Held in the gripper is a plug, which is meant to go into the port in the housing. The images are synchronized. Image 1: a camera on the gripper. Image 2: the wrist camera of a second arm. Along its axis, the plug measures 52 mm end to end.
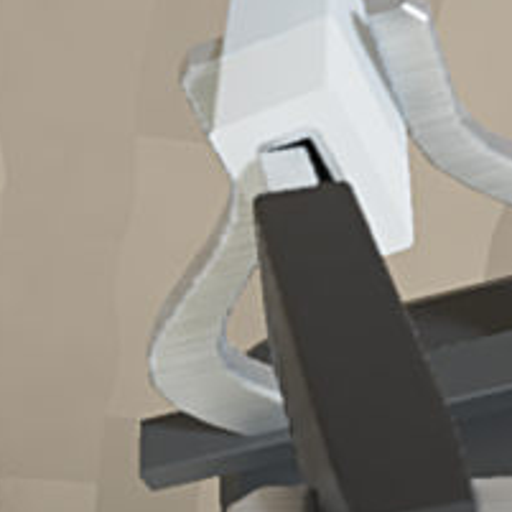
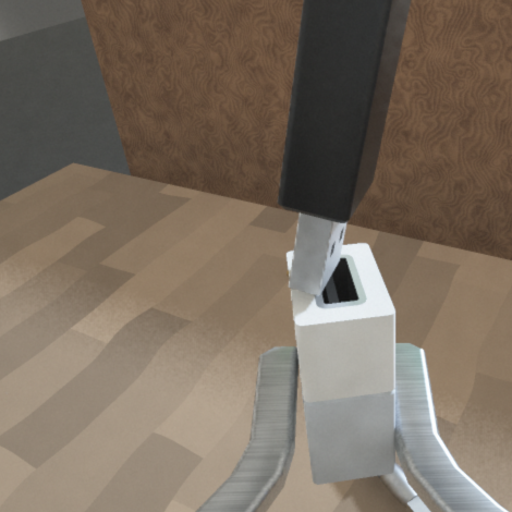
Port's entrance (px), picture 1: (314, 190)
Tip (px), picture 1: (286, 203)
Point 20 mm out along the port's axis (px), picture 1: (311, 327)
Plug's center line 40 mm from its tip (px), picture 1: (378, 477)
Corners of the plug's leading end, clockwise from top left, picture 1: (257, 153), (304, 146), (313, 251), (269, 258)
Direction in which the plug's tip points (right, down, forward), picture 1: [-0.21, -0.55, 0.81]
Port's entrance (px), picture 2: (335, 279)
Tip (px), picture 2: (315, 273)
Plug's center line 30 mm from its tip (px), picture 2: (353, 51)
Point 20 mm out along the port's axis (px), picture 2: (327, 142)
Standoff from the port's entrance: 0.0011 m
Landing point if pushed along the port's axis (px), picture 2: (315, 280)
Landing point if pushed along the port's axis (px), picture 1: (286, 197)
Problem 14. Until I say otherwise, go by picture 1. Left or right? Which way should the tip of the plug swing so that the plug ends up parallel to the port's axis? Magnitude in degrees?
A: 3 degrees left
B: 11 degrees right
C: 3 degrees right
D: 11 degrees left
B
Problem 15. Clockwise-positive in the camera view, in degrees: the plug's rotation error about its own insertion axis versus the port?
21°
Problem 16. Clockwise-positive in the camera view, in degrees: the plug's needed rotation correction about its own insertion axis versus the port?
-21°
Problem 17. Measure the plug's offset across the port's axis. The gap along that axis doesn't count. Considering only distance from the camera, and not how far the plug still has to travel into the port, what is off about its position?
It is too far from the camera
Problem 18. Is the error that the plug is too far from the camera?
Yes
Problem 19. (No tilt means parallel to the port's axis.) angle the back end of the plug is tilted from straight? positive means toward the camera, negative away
+7°
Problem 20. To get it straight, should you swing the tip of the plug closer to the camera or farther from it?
closer
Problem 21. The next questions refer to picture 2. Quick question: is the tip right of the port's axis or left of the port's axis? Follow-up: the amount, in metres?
Left, 0.0029 m
